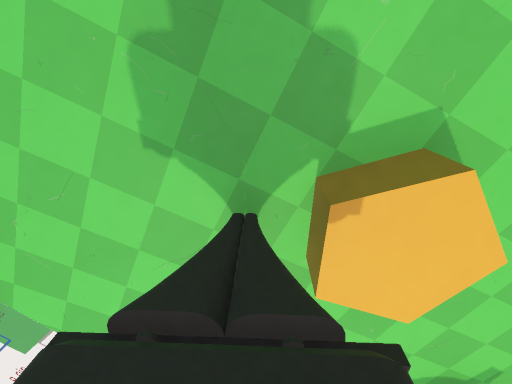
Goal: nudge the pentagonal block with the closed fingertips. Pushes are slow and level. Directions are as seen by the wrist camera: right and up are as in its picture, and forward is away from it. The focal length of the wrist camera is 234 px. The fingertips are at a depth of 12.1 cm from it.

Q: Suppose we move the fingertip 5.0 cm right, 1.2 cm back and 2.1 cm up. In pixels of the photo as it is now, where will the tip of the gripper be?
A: (350, 179)

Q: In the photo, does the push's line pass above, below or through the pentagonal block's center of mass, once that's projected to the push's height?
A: Above it

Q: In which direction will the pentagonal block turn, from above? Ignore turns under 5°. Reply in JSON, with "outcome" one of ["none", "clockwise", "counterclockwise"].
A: {"outcome": "clockwise"}

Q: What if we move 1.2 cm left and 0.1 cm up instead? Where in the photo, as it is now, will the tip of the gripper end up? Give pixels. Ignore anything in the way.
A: (220, 219)

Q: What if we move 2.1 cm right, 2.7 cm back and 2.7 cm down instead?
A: (294, 296)
